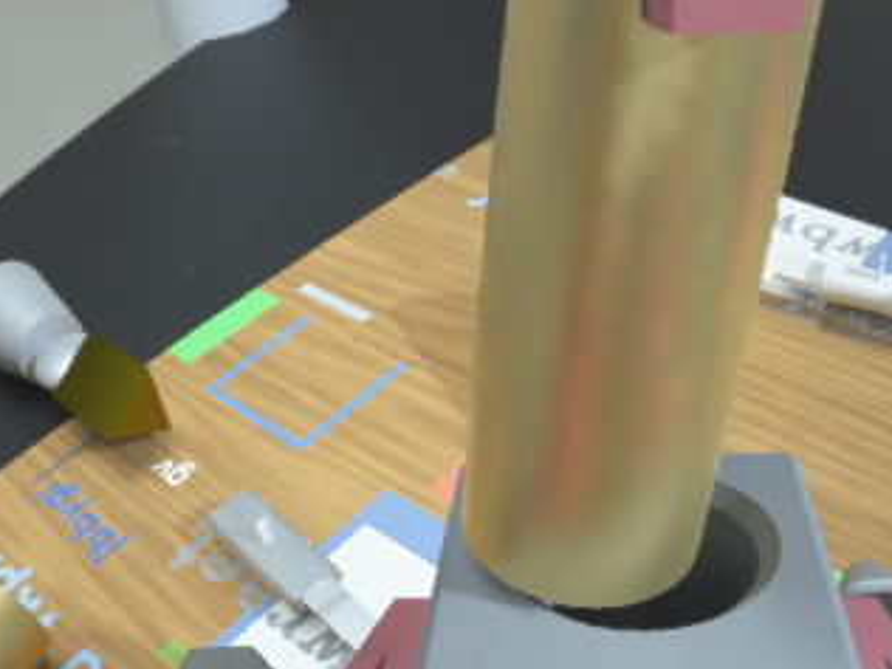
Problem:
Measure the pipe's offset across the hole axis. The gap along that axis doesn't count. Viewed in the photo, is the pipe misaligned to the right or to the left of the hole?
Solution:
Left
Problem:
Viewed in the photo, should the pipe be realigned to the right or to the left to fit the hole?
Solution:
Right
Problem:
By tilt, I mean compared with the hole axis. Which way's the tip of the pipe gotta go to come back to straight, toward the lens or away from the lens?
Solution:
Toward
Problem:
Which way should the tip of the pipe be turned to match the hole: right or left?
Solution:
Right
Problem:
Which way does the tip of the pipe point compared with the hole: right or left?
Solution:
Left
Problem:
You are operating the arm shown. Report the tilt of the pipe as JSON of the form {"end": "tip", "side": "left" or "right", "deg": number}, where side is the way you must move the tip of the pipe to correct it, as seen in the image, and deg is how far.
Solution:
{"end": "tip", "side": "right", "deg": 8}
